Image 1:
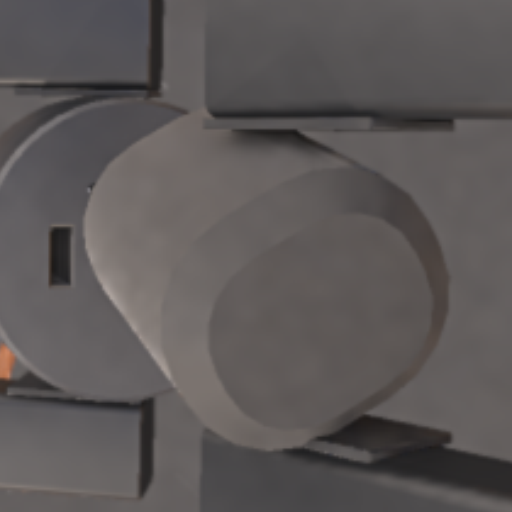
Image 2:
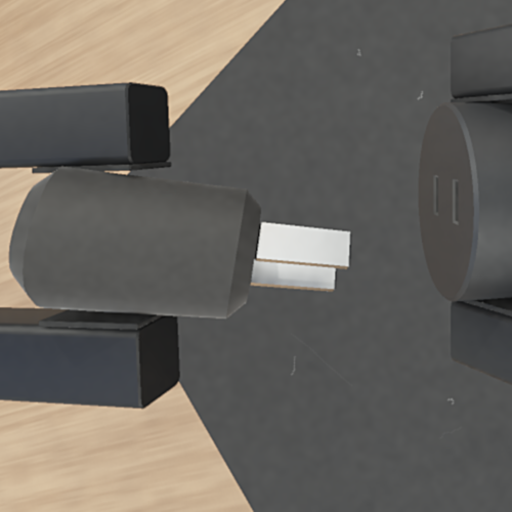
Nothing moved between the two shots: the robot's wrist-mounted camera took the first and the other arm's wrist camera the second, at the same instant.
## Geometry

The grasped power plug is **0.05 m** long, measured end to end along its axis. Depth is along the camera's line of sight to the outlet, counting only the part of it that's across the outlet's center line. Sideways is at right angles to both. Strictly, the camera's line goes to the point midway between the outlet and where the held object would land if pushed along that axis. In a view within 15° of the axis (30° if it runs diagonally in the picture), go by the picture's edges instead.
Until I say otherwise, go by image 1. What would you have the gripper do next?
Tilt the grasped power plug's tail end 8.9 degrees up in the image, pivoting on its tip. Twist it 31.7 degrees clockwise, as seen from its tail end. Move the grasped power plug 10.5 mm down in the image and 4.4 mm away from the camera. Then push it straight in.
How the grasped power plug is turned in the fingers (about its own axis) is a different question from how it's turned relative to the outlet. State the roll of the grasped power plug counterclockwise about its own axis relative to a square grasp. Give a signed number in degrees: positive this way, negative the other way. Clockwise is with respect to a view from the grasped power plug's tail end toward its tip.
+31.4
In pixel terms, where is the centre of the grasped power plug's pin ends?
(154, 177)
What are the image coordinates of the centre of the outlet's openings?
(110, 255)
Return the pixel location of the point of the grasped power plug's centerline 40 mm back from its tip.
(277, 284)
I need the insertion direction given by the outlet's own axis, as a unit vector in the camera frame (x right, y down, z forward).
[-0.27, -0.03, 0.96]
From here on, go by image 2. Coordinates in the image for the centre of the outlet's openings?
(445, 198)
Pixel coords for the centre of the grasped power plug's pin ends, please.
(342, 263)
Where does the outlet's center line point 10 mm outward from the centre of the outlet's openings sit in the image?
(394, 199)
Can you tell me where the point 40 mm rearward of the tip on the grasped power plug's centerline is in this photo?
(102, 241)
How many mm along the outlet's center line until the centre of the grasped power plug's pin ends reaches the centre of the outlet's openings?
19.9 mm
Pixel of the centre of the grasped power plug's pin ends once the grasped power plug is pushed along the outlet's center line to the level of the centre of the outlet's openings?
(446, 257)
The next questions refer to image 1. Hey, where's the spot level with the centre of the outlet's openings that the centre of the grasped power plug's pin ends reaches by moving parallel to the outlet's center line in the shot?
(107, 166)
